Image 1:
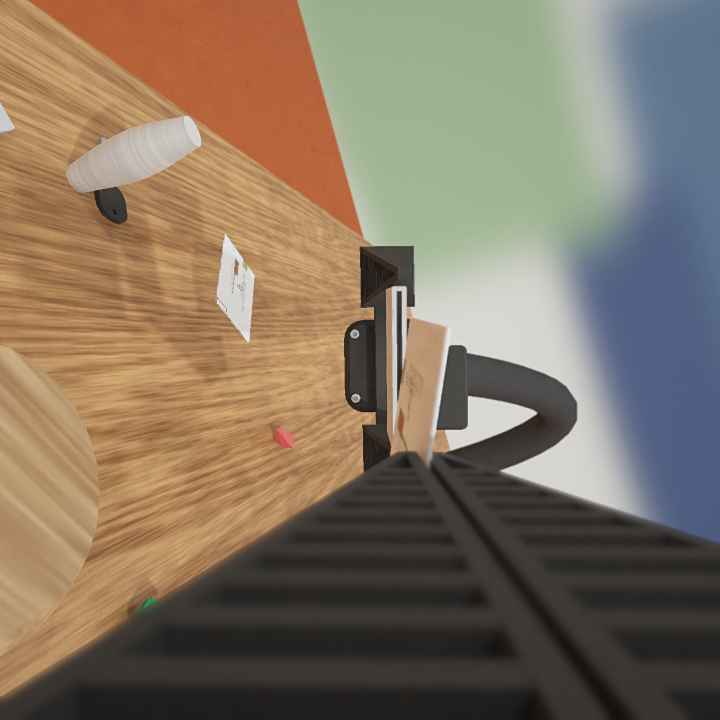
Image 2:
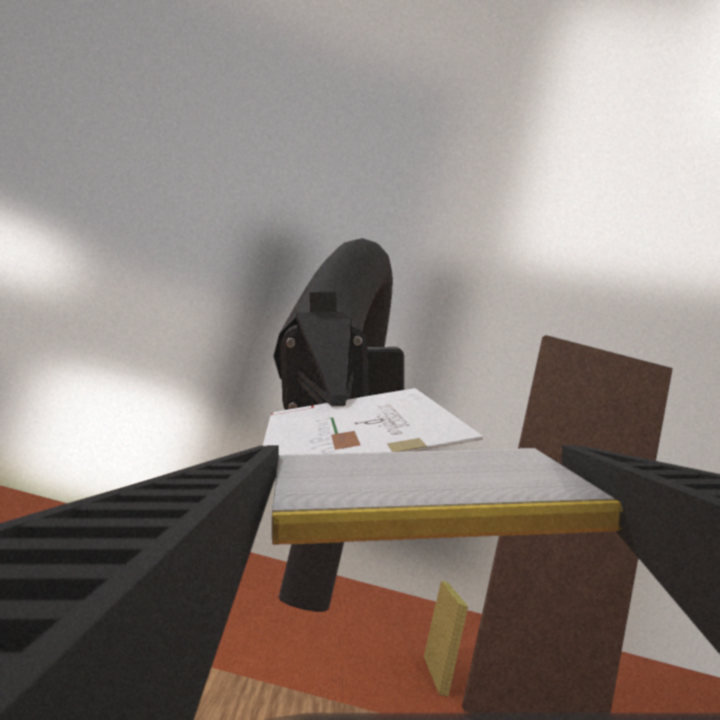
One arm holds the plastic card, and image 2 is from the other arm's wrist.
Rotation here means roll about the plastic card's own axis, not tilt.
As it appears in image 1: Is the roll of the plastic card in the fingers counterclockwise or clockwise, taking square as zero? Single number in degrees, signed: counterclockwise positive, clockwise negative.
-7
